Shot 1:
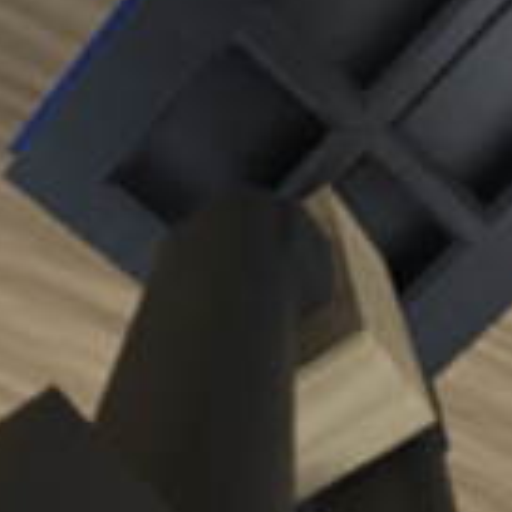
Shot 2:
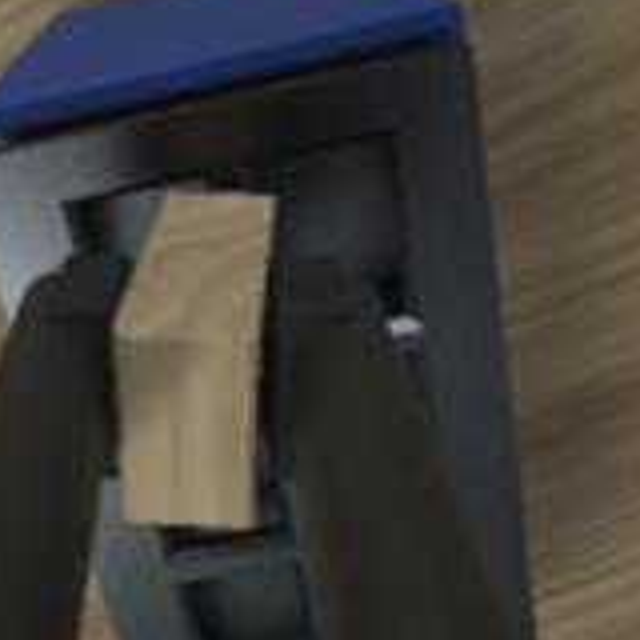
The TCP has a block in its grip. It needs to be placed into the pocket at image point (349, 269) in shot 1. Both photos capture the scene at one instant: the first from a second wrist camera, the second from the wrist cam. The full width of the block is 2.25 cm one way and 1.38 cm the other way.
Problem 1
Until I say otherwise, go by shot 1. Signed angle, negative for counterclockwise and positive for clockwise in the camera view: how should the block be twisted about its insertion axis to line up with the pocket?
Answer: -12.7°

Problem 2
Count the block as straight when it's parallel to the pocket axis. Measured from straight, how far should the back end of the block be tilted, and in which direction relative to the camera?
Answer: 4.4°, toward the camera

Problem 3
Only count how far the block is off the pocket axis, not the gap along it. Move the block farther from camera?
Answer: Yes

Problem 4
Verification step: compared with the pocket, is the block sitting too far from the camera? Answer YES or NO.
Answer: NO

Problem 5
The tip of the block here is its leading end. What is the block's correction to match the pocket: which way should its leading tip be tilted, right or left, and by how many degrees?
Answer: Right, 3.6 degrees

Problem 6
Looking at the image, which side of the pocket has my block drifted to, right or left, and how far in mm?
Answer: Left, 9 mm

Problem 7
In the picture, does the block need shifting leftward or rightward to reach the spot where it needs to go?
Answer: It needs shifting rightward.
